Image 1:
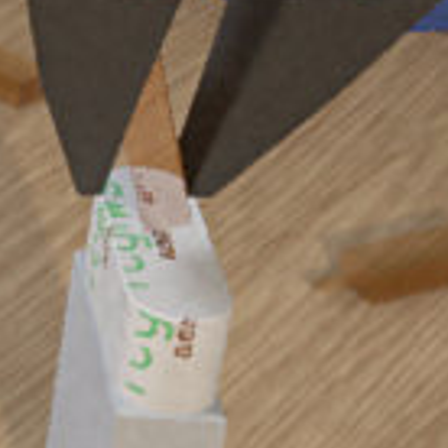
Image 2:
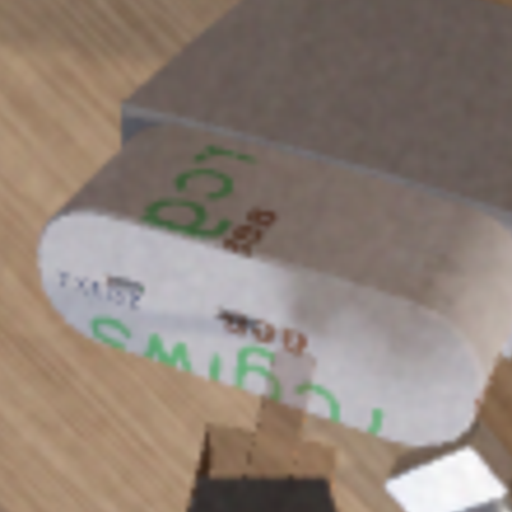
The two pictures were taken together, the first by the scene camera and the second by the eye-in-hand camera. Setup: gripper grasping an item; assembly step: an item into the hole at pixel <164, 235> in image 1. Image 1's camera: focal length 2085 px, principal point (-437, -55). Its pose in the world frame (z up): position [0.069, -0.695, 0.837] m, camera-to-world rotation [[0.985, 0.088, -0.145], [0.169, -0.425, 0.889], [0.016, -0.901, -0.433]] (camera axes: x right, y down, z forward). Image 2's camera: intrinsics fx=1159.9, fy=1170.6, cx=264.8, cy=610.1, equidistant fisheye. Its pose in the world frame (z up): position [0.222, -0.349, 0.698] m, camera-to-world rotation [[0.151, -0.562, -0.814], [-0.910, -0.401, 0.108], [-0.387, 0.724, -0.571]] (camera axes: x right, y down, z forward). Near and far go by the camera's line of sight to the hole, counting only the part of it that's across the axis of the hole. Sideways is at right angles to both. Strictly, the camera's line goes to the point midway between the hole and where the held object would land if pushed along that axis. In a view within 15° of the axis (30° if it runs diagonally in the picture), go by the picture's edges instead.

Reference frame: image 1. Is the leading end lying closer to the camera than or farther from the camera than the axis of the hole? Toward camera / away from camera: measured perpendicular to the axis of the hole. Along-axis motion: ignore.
Closer

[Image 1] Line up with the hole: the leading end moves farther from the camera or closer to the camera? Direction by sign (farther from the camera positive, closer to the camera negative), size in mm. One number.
8.1

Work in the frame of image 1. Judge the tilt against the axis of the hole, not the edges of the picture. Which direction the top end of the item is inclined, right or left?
It is inclined to the left.

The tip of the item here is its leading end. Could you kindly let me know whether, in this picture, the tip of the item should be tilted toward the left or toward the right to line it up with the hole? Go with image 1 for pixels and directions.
The tip should be tilted toward the left.

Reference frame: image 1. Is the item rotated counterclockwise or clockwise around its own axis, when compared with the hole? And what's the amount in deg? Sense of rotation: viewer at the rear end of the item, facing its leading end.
Can't tell exactly from this view: probably between 21 degrees clockwise and 10 degrees counterclockwise. A closer look or another angle would help.

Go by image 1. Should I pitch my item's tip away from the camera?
No.

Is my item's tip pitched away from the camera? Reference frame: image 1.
Yes.

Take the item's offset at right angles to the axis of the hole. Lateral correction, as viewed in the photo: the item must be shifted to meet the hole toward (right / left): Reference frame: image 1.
Left

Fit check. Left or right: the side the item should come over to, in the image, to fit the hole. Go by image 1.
Left

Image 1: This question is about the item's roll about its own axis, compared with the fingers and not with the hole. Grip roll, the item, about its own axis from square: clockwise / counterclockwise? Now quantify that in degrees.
Can't tell exactly from this view: somewhere between 21 degrees clockwise and 9 degrees counterclockwise. A closer look or another angle would help.
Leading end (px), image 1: (171, 249)
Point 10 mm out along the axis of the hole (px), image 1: (170, 194)
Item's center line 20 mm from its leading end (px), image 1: (157, 179)
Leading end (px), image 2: (296, 352)
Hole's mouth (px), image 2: (236, 319)
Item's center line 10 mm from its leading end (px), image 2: (279, 429)
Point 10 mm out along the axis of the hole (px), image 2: (199, 370)
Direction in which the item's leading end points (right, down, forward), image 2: [0.20, -0.92, 0.33]
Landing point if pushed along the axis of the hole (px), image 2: (302, 342)
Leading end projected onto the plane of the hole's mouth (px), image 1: (170, 258)
